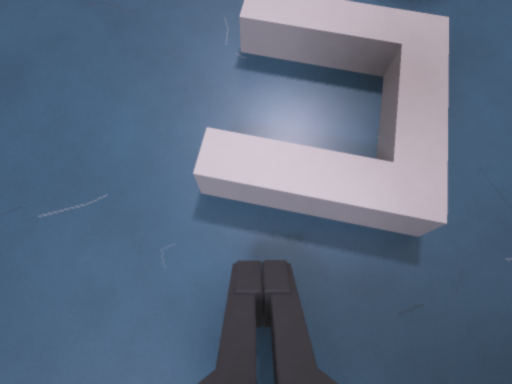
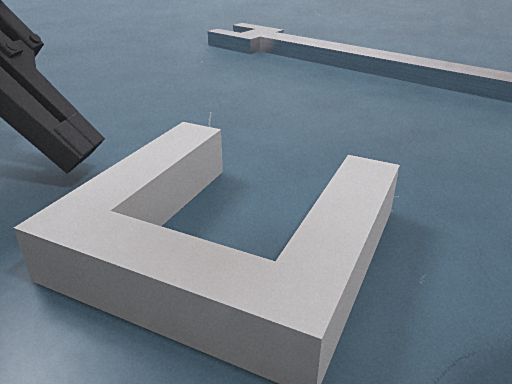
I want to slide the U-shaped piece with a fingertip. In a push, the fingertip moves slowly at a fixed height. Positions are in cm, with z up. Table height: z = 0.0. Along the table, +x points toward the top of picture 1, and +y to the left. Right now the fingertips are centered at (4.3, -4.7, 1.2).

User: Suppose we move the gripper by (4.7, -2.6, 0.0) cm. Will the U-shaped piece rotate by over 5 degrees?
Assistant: No.
